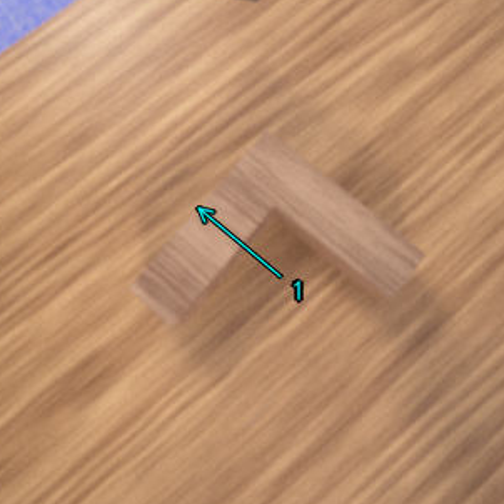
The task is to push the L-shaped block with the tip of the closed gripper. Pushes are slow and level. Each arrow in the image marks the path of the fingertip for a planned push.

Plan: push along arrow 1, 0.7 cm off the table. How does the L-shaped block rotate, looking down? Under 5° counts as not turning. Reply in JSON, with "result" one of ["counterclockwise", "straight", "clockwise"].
{"result": "clockwise"}
